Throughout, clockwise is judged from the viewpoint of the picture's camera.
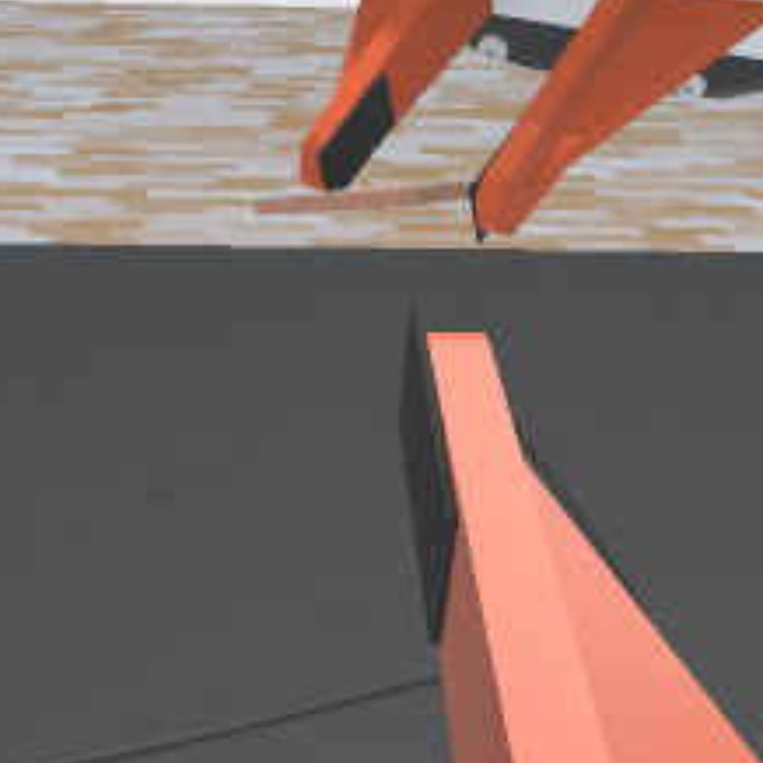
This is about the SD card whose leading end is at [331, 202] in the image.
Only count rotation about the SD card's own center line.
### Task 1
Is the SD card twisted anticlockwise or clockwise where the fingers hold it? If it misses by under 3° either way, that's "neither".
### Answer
Anticlockwise
